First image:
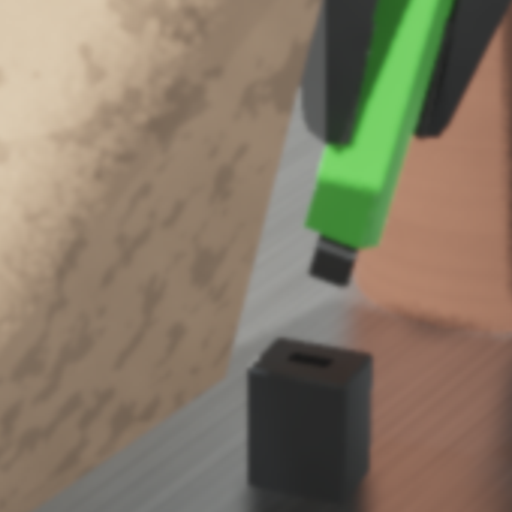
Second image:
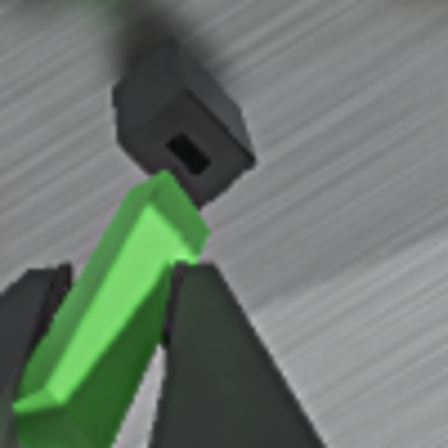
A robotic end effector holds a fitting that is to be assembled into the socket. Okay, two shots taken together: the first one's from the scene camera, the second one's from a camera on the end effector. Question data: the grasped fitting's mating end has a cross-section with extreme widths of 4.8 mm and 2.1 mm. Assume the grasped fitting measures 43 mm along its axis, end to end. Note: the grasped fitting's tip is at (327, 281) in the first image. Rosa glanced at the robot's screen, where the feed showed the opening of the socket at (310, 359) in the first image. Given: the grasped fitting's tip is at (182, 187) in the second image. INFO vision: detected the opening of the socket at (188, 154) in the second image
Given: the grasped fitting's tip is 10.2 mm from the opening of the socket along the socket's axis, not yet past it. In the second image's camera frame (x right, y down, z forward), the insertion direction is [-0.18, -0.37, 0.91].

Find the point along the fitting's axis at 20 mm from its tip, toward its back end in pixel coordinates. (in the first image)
(376, 115)
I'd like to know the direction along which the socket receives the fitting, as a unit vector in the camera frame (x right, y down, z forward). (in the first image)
[0.03, 0.89, 0.46]
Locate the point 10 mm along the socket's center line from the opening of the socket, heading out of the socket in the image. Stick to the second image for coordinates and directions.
(197, 194)
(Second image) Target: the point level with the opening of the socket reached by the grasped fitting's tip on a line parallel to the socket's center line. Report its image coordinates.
(174, 146)
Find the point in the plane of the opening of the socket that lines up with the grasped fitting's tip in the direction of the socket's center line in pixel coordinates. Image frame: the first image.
(326, 360)
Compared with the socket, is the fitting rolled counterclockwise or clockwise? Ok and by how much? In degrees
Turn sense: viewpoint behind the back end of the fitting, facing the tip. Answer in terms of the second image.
6 deg clockwise
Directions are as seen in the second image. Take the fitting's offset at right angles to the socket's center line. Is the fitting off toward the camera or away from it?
toward
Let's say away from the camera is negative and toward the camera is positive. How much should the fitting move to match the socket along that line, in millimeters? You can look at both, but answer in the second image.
-1.3 mm
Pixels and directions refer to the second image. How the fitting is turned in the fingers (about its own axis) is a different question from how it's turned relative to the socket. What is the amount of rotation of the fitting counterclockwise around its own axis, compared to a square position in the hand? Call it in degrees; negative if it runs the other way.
+31
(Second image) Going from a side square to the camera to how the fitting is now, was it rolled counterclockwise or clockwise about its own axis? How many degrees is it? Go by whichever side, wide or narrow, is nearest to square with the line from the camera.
31 deg clockwise
